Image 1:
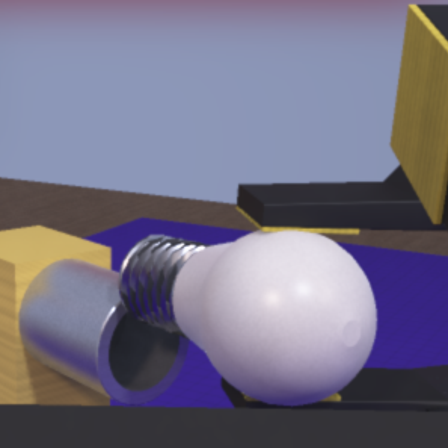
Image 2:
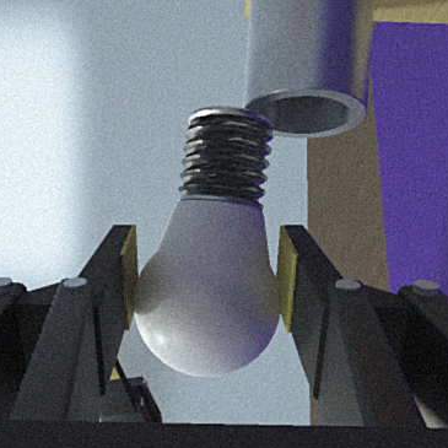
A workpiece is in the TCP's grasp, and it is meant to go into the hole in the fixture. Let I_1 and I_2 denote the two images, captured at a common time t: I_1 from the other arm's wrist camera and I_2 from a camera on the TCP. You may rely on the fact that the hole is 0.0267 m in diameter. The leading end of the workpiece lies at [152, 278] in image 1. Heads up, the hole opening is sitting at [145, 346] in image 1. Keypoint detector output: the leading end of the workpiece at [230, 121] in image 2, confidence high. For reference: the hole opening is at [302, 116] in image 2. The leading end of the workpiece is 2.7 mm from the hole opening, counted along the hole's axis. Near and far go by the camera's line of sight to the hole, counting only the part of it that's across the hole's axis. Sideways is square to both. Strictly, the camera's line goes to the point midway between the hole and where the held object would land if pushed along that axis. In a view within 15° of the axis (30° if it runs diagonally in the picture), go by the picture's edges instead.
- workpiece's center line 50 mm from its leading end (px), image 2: [208, 291]
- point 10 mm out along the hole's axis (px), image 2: [300, 150]
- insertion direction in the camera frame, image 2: [0.08, -1.00, 0.05]
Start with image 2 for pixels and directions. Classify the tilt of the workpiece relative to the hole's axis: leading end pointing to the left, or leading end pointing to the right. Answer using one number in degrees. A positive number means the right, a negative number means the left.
4
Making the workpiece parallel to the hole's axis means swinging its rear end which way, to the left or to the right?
right
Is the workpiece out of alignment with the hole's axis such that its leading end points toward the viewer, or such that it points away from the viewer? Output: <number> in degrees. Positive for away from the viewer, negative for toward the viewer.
-3
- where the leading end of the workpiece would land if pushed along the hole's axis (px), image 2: [231, 112]
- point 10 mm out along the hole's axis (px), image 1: [167, 355]
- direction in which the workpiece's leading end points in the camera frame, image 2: [0.13, -0.99, 0.00]
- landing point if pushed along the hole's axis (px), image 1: [146, 276]
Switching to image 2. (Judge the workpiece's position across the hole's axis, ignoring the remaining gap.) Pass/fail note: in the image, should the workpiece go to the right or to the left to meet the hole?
To the right
